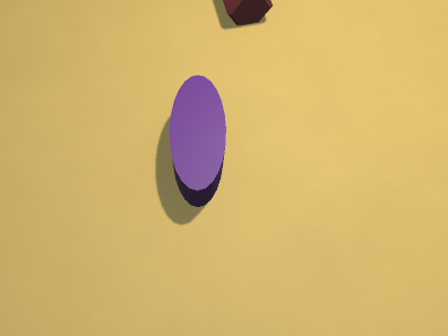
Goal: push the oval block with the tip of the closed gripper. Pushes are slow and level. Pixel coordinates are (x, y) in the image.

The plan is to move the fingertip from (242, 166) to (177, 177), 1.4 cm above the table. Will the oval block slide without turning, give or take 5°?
No.
